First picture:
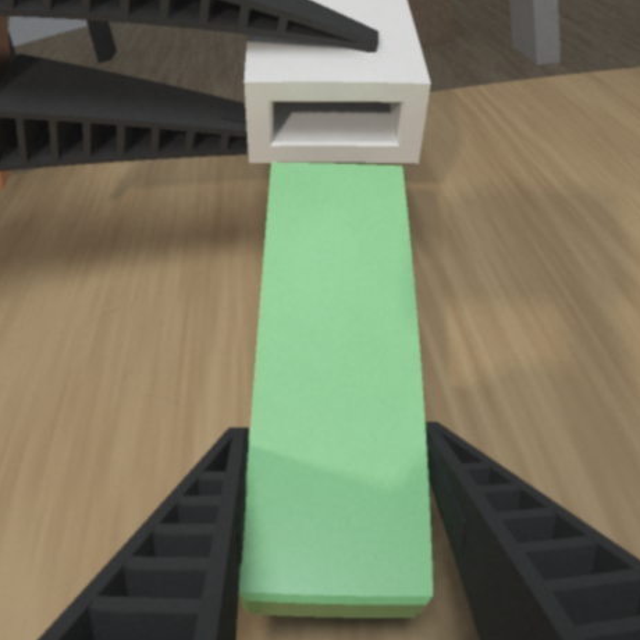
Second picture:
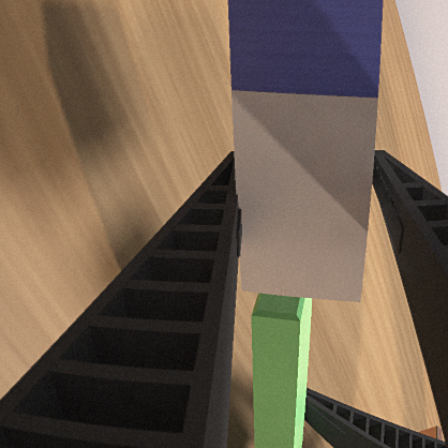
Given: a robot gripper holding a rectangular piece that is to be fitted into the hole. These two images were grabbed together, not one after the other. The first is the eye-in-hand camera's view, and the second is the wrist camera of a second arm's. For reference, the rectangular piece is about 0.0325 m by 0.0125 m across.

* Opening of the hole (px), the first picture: (336, 123)
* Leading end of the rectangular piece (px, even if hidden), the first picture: (335, 179)
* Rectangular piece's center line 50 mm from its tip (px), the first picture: (337, 340)
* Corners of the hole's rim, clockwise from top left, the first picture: (271, 103), (401, 104), (397, 144), (273, 143)
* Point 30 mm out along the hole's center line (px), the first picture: (342, 202)
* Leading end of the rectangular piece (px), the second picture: (285, 276)
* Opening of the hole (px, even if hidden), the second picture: (312, 236)
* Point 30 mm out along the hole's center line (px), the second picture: (309, 316)
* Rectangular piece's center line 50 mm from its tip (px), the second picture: (283, 389)
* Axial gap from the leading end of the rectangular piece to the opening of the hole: 14 mm
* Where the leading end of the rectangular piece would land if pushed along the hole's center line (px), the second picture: (285, 235)
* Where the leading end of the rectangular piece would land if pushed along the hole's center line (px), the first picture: (333, 143)
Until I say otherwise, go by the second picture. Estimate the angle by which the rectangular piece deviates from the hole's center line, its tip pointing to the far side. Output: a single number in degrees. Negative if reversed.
2
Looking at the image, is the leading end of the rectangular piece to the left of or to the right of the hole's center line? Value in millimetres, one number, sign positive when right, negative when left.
-7
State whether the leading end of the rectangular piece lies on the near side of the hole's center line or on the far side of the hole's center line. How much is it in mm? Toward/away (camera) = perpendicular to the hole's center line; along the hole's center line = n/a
0 mm
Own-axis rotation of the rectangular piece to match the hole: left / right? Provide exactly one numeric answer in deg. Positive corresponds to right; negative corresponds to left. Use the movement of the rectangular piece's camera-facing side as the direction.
0
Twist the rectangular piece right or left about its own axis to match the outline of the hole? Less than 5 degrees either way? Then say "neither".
neither
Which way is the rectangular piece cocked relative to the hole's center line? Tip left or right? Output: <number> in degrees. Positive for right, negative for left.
1
